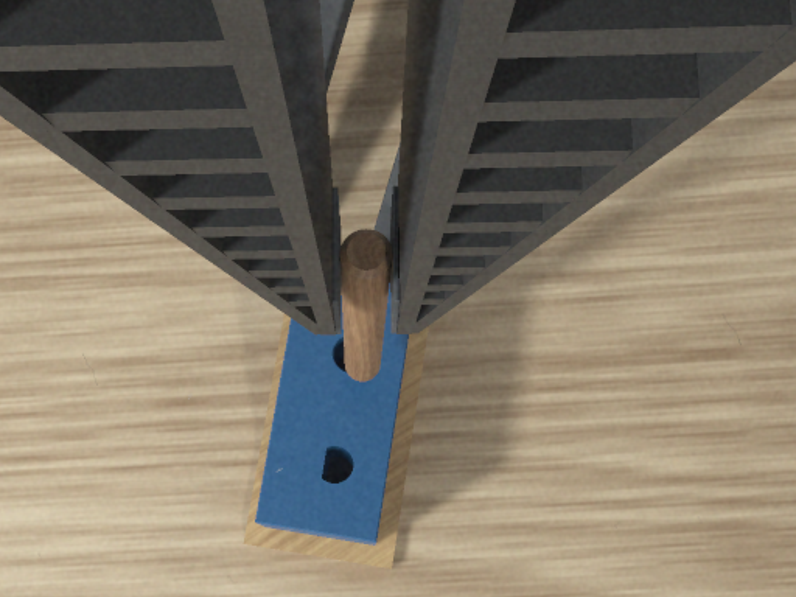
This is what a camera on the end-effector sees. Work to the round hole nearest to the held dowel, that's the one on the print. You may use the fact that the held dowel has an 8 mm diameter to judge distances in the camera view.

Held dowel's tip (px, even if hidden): (362, 365)
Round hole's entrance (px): (353, 353)
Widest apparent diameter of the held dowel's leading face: 26 px
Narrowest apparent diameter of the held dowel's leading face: 25 px
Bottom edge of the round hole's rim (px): (353, 372)
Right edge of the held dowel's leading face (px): (375, 365)
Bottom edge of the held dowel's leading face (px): (362, 377)
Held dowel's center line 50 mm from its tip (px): (364, 299)
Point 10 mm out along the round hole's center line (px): (352, 343)
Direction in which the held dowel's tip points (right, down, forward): [0.04, 0.18, 0.98]
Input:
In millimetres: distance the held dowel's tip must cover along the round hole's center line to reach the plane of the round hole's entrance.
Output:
Hard to tell when looking along the axis: roughly 0 to 21 mm. A side view would help.
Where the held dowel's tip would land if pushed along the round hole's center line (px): (362, 374)
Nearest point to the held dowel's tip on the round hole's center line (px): (352, 343)
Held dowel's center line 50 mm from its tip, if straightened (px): (362, 305)
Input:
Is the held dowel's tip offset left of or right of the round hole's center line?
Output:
Right
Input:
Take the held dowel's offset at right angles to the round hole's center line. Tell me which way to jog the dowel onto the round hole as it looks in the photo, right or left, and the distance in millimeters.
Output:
Left, 2 millimeters
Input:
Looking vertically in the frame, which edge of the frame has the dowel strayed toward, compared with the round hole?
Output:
The bottom edge
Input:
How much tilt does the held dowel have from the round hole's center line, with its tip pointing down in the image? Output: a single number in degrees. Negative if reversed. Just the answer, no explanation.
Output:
1
